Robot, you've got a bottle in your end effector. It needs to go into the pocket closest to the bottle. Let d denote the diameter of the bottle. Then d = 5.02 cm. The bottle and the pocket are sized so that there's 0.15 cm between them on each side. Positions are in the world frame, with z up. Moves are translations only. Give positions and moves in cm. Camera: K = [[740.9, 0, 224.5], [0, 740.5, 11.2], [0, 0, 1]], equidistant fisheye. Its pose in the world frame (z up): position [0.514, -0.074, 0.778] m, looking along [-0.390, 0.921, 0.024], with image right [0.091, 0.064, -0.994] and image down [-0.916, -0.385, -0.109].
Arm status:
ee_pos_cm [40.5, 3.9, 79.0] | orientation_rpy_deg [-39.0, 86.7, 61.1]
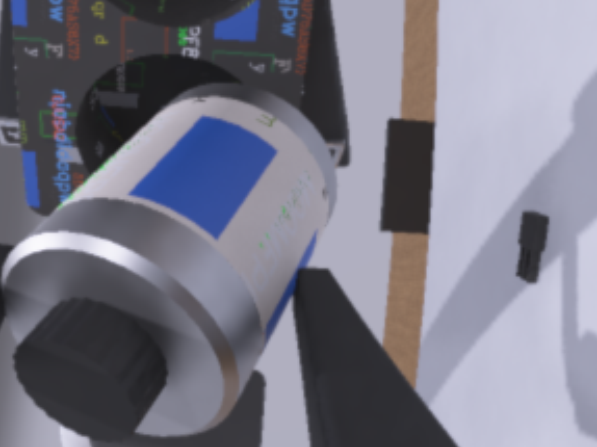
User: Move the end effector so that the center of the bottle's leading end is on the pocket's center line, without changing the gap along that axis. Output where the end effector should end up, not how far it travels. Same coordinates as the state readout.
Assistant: [40.2, 3.8, 80.9]

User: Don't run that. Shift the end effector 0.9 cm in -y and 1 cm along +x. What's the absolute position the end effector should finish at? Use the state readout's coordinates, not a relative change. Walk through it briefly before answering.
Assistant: Now at [40.5, 3.9, 79.0]
Move by [1.0, -0.9, 0.0]
x: 40.5 + 1.0 = 41.5
y: 3.9 - 0.9 = 3.0
z: 79.0 + 0.0 = 79.0
Answer: [41.5, 3.0, 79.0]
